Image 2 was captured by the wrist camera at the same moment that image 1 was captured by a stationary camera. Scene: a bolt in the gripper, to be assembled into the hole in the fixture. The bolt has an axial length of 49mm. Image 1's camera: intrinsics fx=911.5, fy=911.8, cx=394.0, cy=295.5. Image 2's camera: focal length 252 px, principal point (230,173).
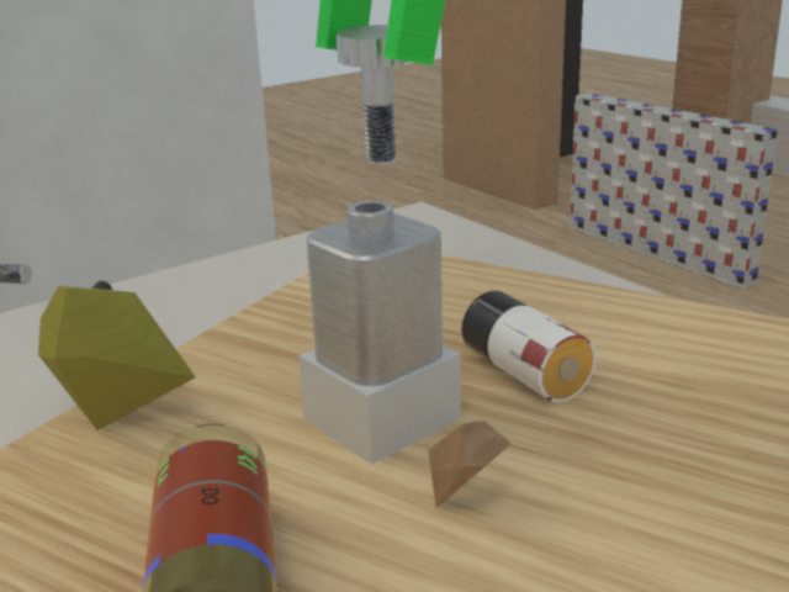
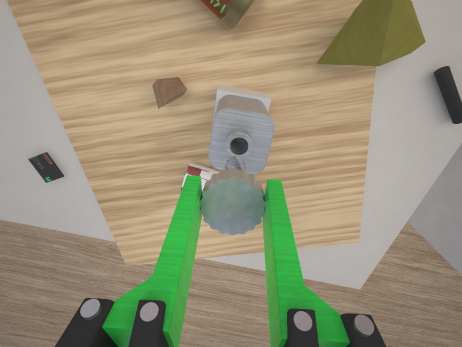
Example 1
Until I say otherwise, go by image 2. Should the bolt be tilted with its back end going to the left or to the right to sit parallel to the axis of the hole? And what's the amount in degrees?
1.5 degrees right
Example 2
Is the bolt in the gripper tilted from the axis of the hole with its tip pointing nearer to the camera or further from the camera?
Further
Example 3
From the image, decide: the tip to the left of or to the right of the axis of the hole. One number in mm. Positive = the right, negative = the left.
-2.8
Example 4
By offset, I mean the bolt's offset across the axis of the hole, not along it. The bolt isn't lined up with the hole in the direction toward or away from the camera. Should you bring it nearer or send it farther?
Nearer
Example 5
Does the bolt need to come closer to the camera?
Yes.
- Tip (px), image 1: (381,160)
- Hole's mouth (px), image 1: (370,207)
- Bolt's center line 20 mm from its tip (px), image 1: (378,109)
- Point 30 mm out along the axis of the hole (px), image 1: (366,133)
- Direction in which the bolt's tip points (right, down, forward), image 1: [0.04, 0.89, 0.45]
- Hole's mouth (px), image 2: (239,146)
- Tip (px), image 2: (235,164)
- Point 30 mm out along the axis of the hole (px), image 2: (239,165)
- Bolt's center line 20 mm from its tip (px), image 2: (234,178)
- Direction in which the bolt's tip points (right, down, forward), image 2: [0.04, -0.40, 0.91]
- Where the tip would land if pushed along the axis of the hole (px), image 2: (235,153)
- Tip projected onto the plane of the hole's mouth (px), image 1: (383,205)
